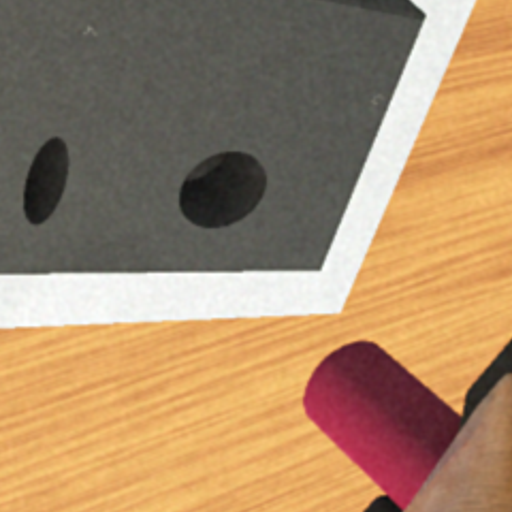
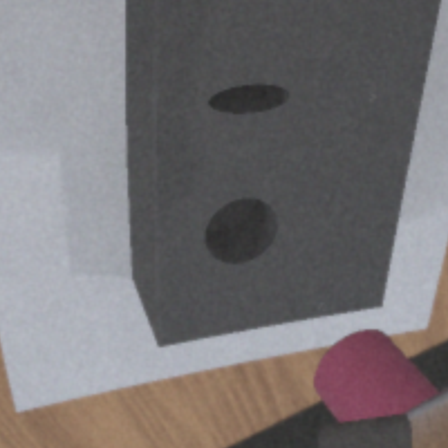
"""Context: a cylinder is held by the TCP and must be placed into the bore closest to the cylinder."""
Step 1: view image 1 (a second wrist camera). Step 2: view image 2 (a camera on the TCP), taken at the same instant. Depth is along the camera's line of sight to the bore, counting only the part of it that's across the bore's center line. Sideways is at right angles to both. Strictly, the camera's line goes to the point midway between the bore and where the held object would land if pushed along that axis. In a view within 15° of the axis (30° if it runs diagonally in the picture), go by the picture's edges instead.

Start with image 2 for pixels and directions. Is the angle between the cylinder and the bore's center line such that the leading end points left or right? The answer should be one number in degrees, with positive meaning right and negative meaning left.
-6.5

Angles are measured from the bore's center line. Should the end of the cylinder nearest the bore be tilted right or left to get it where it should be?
right

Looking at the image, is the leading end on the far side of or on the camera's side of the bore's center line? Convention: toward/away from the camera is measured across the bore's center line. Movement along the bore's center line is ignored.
Camera's side

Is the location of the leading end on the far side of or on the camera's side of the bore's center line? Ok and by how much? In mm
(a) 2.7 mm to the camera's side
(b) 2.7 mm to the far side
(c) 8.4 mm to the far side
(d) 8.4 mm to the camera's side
a

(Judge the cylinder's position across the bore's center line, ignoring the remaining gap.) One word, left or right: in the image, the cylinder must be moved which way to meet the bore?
left

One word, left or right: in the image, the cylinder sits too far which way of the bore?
right

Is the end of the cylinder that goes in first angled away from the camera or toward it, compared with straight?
toward

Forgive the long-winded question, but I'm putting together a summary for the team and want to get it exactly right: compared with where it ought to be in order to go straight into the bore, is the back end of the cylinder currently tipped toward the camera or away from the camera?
Away
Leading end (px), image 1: (342, 380)
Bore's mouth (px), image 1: (223, 190)
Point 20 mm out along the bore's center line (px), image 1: (297, 290)
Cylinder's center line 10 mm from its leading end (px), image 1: (401, 433)
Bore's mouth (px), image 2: (241, 231)
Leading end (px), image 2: (349, 361)
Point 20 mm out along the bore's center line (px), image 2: (288, 307)
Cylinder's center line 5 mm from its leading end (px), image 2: (373, 389)
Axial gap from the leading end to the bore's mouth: 36.4 mm
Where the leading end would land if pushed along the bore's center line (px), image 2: (250, 209)
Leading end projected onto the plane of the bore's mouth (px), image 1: (198, 181)

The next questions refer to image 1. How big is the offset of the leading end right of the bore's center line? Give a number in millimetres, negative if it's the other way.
-1.8

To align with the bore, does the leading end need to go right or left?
Right
